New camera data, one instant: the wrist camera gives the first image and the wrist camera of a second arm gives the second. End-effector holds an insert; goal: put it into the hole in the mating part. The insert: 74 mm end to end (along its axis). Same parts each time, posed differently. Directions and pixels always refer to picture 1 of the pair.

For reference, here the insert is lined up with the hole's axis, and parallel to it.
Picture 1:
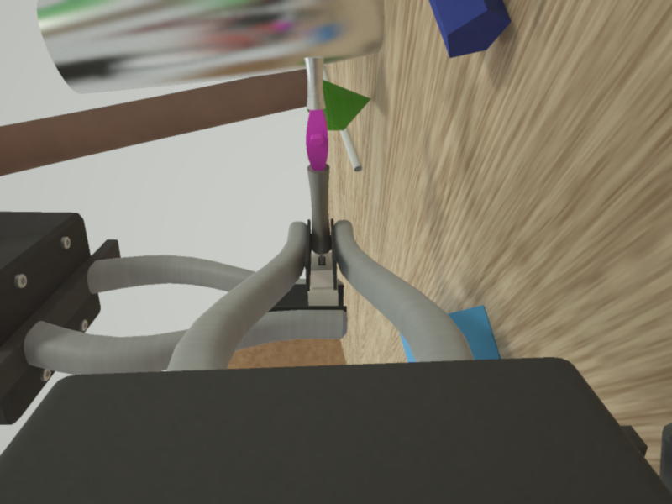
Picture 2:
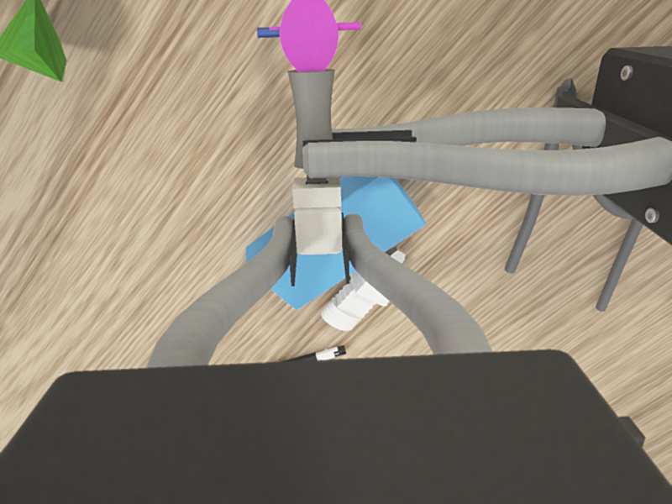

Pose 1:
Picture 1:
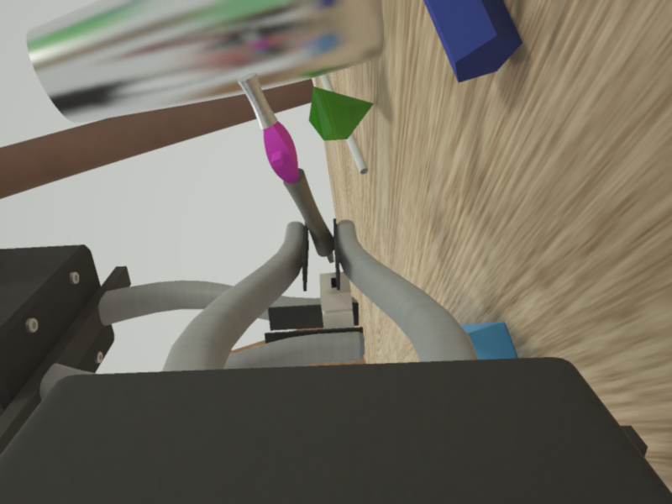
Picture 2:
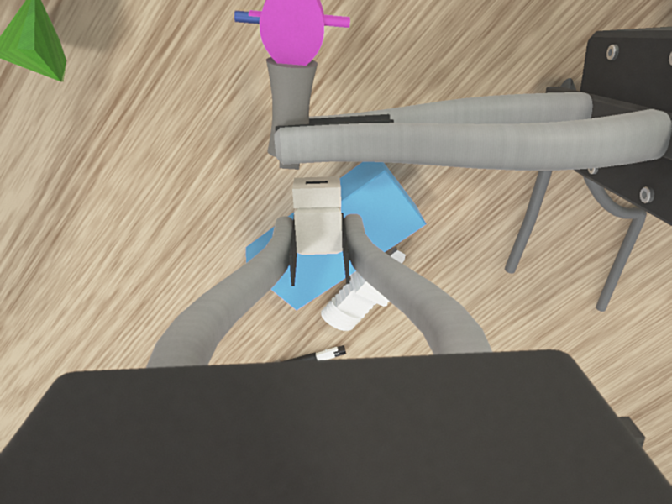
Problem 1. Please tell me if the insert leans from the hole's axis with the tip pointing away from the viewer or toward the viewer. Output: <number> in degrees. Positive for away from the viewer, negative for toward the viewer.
6

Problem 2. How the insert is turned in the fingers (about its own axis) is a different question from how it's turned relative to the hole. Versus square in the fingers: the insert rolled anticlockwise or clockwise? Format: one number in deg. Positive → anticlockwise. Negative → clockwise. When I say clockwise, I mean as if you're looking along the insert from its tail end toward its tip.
1

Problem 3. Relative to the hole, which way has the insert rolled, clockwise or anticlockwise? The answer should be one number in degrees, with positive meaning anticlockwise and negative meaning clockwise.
0

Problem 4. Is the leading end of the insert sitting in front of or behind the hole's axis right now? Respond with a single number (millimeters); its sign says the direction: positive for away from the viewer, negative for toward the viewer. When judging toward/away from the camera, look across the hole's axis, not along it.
9

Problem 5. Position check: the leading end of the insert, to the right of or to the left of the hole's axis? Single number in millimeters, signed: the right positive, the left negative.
0

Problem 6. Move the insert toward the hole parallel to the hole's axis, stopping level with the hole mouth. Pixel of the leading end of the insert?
[333, 271]

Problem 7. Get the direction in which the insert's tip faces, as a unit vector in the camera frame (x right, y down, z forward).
[0.36, 0.78, 0.51]

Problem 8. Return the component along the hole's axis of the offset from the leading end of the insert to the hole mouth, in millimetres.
6 mm

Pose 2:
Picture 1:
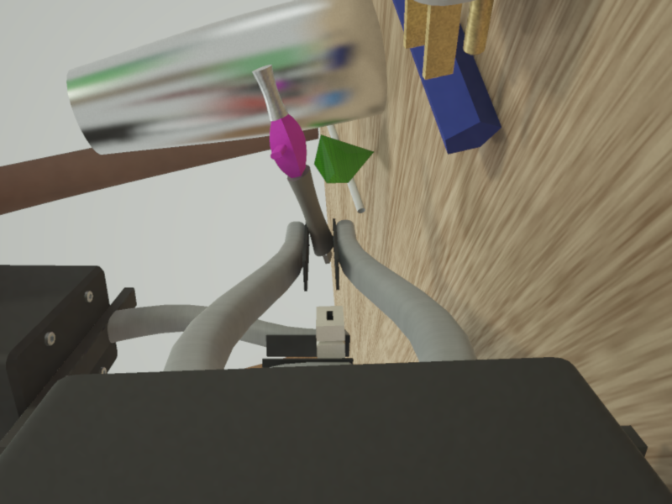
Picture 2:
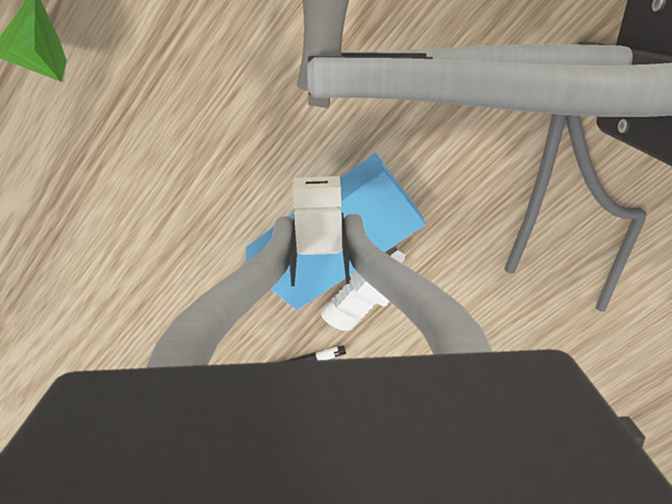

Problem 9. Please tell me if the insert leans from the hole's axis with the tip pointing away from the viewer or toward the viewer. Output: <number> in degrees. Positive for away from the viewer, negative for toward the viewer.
6

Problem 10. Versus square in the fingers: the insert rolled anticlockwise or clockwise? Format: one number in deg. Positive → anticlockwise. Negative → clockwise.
-10

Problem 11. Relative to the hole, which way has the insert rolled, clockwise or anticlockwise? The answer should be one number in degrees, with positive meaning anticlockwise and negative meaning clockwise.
-11

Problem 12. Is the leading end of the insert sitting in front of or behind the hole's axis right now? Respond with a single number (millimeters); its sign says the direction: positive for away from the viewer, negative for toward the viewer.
-2

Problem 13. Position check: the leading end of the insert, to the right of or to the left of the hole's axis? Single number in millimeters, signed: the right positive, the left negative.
0

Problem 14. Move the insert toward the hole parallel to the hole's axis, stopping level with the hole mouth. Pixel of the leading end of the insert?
[330, 317]

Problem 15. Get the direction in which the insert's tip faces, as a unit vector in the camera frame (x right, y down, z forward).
[0.29, 0.84, 0.46]

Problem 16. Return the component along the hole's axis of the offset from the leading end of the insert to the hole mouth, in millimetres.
26 mm

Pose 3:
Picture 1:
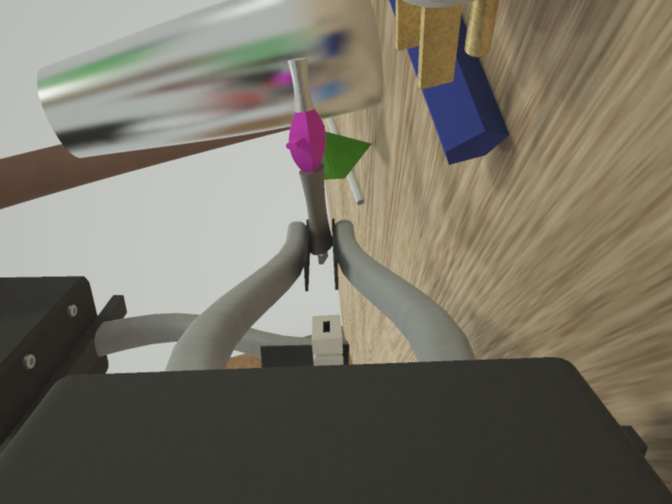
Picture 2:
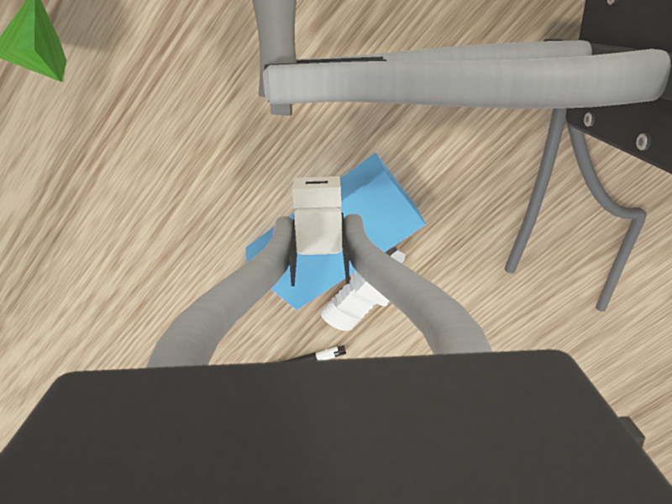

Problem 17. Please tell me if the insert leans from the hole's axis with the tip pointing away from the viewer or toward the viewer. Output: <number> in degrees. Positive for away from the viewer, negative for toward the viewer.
1

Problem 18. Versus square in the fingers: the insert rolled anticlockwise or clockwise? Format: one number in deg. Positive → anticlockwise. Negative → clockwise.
-18

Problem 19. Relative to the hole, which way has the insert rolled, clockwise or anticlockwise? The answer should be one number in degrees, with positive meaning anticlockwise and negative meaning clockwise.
-18

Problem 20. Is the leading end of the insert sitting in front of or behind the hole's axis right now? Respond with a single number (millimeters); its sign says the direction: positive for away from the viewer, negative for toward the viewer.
10

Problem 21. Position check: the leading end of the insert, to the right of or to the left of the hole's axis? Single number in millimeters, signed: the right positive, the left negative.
1

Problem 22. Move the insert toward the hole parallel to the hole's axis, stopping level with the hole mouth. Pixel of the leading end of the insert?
[327, 312]

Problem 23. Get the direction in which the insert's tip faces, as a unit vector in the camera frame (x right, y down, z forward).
[0.10, 0.89, 0.44]

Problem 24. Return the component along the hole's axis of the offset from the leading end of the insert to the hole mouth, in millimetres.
24 mm
